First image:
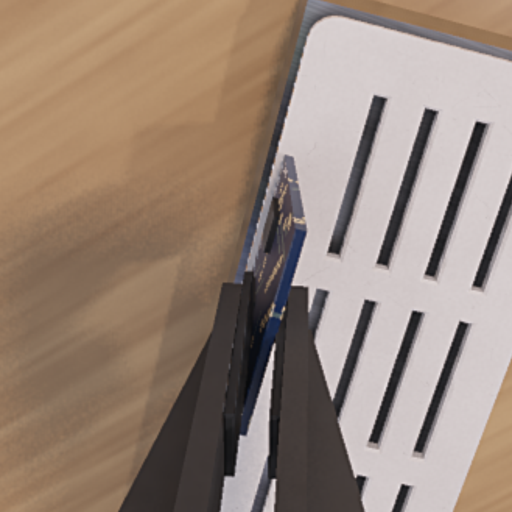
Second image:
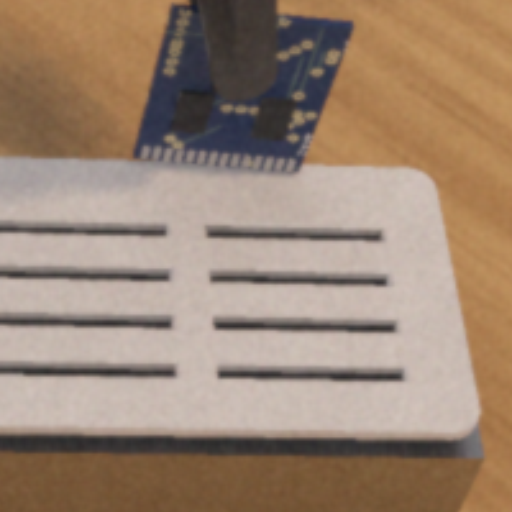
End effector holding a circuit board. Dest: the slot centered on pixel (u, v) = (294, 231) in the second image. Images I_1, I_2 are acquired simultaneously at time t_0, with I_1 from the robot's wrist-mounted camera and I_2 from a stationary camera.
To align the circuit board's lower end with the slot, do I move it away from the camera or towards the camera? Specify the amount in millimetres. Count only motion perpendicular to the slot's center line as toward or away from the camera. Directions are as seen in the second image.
Towards, 9.1 mm
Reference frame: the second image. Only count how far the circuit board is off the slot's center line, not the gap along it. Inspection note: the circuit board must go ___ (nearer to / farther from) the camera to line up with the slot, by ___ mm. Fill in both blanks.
Nearer to, 9.1 mm
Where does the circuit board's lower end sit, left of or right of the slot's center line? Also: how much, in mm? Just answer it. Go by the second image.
Left, 16.0 mm
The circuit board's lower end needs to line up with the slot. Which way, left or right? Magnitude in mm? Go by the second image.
Right, 16.0 mm
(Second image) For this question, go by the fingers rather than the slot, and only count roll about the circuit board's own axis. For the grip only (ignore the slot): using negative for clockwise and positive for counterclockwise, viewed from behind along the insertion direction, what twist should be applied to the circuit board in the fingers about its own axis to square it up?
13°
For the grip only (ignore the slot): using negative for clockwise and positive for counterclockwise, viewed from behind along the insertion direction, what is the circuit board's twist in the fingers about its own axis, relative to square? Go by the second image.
-13°
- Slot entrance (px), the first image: [356, 180]
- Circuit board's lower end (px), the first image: [266, 235]
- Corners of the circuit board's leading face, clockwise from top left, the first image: [284, 154], [293, 156], [248, 312], [240, 310]
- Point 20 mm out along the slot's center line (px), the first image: [367, 224]
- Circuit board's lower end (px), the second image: [216, 163]
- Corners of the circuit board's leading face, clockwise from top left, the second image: [132, 152], [298, 166], [298, 173], [132, 159]
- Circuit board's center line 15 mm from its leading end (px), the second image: [233, 110]
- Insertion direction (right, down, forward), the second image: [-0.08, 0.69, 0.72]
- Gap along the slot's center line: 2.1 mm
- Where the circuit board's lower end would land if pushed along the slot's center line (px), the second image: [214, 170]
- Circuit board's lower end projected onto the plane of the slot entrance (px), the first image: [266, 230]
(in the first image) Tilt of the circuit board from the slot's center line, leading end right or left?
Left
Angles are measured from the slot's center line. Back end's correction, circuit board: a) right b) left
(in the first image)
b
